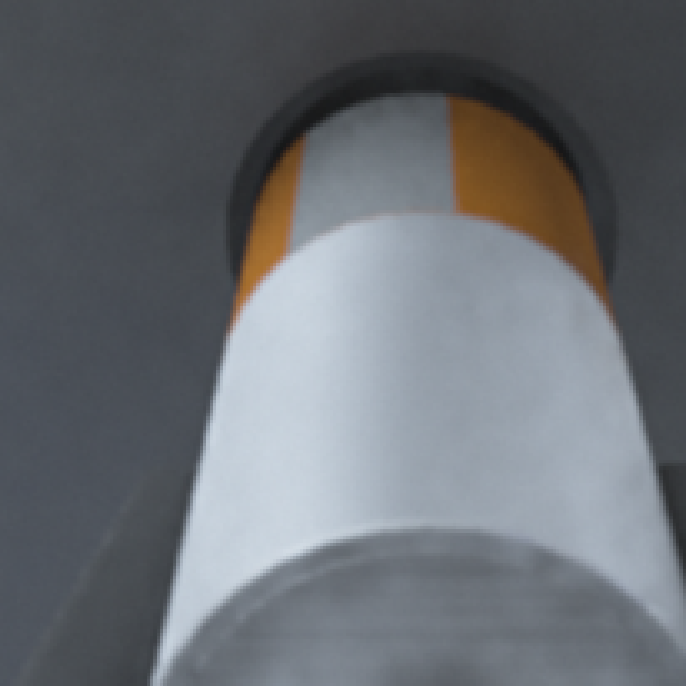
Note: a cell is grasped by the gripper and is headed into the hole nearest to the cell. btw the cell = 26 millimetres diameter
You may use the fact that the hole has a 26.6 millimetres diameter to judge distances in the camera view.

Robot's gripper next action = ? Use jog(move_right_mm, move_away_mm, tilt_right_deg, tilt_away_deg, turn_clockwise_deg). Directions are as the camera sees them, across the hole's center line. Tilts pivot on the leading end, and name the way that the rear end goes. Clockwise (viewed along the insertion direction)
jog(0.1, -0.3, 0, 0, 0)
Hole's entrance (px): [421, 236]
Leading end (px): [420, 251]
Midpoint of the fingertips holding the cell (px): [426, 494]
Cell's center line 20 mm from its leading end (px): [423, 398]
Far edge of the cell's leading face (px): [423, 401]
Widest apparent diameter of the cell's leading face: 338 px
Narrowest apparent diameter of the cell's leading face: 307 px
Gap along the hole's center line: 1.9 mm
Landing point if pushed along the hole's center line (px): [420, 239]
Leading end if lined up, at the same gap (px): [421, 248]
